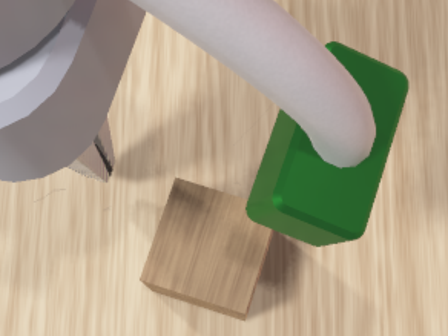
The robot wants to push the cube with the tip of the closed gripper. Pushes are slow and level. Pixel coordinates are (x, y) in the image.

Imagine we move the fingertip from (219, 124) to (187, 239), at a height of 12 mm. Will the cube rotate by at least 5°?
Yes

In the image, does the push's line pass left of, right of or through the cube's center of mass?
Left of it
